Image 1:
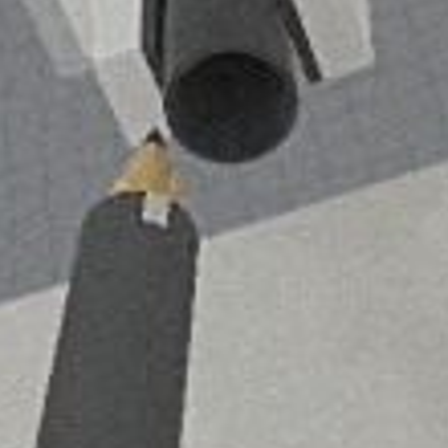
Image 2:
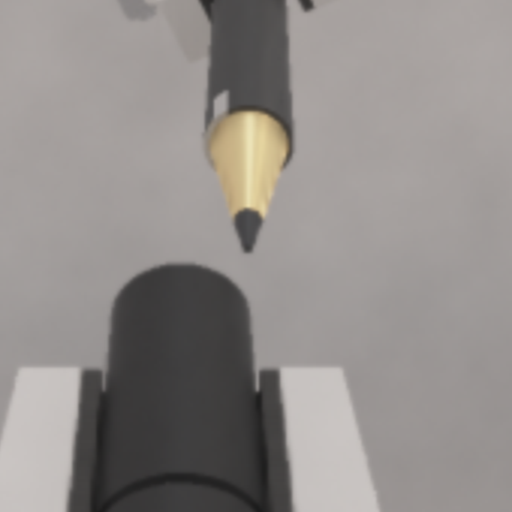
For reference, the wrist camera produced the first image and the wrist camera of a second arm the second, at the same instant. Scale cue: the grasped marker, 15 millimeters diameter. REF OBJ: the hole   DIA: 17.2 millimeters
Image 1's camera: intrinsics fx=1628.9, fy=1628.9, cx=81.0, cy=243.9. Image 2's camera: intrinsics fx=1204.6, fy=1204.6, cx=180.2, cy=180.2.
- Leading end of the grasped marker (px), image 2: (247,249)

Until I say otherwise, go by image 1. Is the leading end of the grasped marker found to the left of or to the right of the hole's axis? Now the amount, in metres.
0.011 m left
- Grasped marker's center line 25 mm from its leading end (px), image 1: (141,224)
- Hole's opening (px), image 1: (231,105)
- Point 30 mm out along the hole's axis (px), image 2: (180,203)

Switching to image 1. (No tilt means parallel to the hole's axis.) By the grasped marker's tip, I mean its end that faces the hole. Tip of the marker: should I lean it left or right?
Left.

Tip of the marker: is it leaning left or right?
Right.
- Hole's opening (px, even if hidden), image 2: (180,320)
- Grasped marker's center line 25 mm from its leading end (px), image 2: (248,158)
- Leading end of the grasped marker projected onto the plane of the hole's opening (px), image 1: (156,99)
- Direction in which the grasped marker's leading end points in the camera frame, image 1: [0.11, -0.53, 0.84]
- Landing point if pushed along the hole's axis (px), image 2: (251,292)
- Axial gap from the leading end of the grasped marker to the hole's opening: 0.010 m

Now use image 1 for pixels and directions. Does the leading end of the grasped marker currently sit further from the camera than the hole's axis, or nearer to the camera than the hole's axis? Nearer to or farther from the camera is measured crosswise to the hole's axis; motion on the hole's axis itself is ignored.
Nearer
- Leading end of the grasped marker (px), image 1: (155,132)

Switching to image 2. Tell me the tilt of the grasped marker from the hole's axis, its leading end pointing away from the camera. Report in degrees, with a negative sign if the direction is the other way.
1
